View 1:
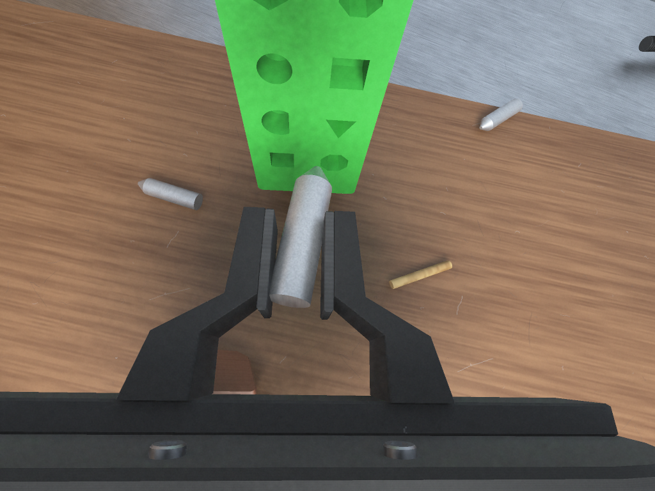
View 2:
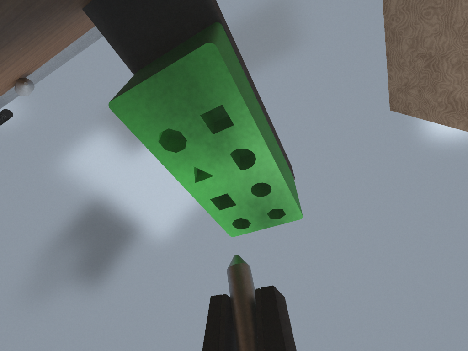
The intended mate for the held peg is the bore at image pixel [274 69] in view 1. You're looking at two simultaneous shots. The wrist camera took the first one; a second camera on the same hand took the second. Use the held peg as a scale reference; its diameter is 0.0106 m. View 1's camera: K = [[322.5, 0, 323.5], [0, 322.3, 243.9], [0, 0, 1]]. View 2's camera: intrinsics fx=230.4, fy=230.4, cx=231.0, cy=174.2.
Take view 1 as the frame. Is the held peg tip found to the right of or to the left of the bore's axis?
right
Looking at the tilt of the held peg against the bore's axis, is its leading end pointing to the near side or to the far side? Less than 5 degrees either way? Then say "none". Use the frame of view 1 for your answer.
none
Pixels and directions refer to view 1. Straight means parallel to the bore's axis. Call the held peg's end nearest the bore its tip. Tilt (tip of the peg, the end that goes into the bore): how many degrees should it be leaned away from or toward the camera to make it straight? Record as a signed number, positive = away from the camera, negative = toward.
-3°
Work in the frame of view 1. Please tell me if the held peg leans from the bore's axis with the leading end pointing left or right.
right
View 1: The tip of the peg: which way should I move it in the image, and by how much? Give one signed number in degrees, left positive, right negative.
9°
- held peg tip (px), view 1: (317, 168)
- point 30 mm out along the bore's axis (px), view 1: (267, 145)
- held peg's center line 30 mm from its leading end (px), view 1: (296, 263)
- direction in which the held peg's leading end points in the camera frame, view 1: [0.16, -0.89, 0.42]
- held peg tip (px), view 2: (236, 256)
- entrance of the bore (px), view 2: (261, 189)
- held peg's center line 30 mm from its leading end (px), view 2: (248, 330)
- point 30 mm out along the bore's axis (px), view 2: (265, 236)
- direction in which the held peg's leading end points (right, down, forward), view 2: [-0.14, -0.66, 0.74]
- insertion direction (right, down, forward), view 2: [0.03, -0.68, 0.73]
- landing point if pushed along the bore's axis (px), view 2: (237, 196)
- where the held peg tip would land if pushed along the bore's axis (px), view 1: (319, 74)
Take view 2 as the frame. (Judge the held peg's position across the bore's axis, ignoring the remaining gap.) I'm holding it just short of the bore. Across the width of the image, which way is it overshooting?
To the left.
